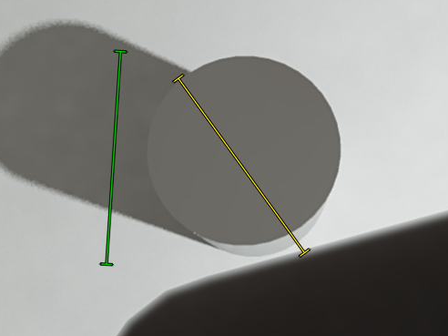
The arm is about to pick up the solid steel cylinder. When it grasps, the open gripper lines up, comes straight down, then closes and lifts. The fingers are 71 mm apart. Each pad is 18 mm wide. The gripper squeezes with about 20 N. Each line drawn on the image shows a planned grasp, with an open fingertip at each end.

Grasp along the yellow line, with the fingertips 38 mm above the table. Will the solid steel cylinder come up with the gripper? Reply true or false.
true
